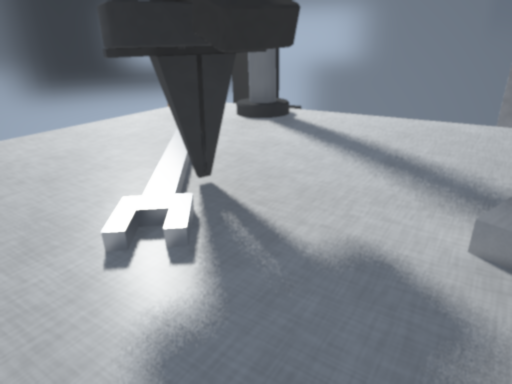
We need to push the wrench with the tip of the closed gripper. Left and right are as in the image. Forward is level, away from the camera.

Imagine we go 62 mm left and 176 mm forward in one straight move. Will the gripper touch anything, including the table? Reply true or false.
true
